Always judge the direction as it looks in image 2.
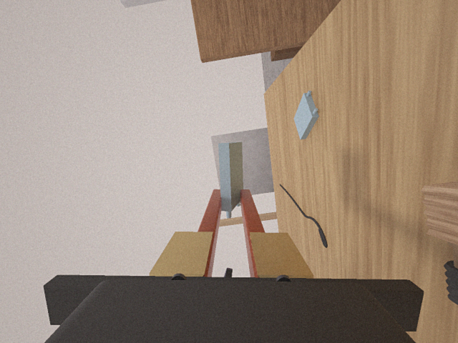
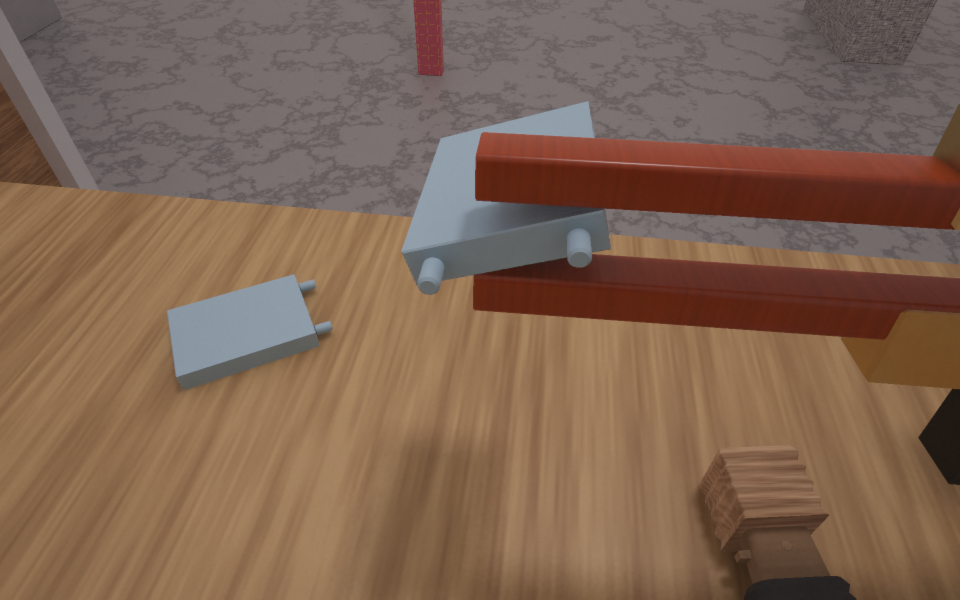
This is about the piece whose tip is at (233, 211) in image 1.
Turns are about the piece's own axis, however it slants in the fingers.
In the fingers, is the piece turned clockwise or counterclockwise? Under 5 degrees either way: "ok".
Counterclockwise
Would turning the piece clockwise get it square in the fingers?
Yes
